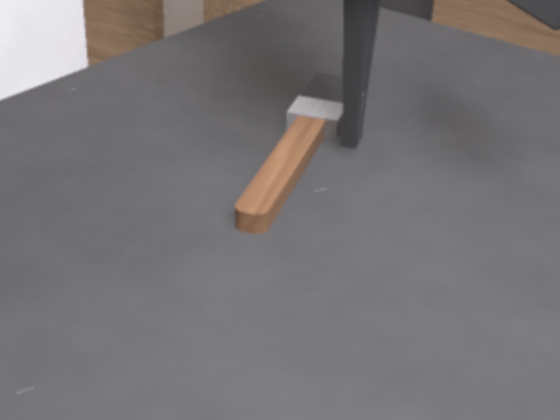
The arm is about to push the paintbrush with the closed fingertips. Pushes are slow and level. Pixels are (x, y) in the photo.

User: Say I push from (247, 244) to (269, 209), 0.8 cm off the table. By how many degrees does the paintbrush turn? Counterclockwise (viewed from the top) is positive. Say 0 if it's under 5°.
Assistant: 0
